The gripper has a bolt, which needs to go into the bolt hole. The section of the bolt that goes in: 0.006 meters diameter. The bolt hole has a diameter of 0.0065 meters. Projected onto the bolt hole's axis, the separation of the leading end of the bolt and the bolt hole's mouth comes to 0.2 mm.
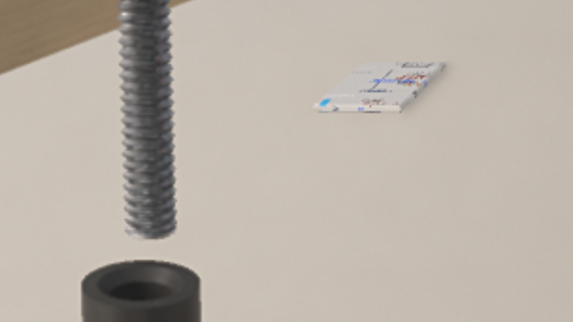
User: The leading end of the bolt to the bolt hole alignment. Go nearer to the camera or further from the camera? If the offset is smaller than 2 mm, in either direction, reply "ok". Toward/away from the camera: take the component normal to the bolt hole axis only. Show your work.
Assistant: Tip at (151, 232), bolt hole at (140, 282)
Gap along the axis ≈ 0.2 mm
Pushed straight in, it lands at (151, 233)
Its miss has a component of 48.8 px further from the camera
Scale that way ≈ 3.57 px/mm
Offset = 48.8 / 3.57 = 13.7 mm
Answer: Nearer
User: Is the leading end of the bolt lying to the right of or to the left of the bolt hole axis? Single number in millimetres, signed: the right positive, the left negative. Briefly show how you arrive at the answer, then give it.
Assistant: Tip at (151, 232), bolt hole at (140, 282)
Gap along the axis ≈ 0.2 mm
Pushed straight in, it lands at (151, 233)
Its miss has a component of 11.1 px to the right
Scale that way ≈ 9.39 px/mm
Offset = 11.1 / 9.39 = 1.2 mm
Answer: 1.2
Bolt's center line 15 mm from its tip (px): (147, 102)
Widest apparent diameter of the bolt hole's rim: 64 px
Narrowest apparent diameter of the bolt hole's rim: 25 px
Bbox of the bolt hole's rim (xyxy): [108, 270, 172, 295]
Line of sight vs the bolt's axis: 70°
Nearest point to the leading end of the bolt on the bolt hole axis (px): (140, 281)
